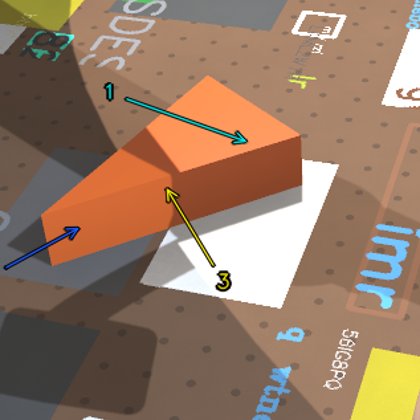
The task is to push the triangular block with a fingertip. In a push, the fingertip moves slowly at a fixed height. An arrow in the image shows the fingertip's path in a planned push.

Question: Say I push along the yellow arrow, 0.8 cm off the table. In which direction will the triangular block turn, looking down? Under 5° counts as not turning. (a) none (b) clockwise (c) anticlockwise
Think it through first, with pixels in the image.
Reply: The push goes from (213, 265) to (167, 189).
In the image, it goes mostly up.
The center of mass is at (190, 163). Projected to the push's height, it's at (191, 175).
The push's line passes left of the center of mass.
Pushing up, left of the center of mass, turns it clockwise.
Answer: b
